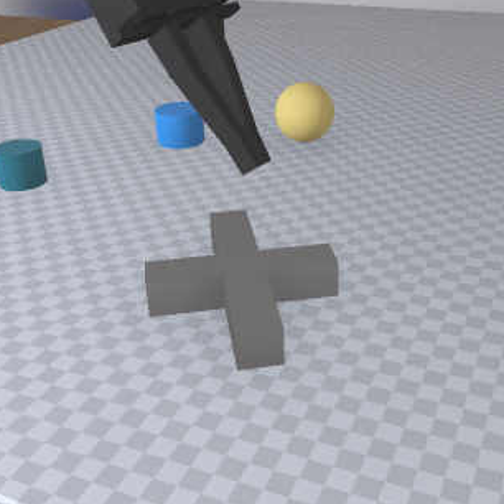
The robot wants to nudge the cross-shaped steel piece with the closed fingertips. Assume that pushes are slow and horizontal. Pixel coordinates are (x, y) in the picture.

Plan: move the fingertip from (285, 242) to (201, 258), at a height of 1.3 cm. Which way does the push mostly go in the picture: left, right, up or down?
left

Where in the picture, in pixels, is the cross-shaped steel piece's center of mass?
(242, 278)

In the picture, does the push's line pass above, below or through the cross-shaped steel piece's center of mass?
Above it

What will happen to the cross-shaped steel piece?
It slides, and turns counterclockwise by about 35° (seen from above).
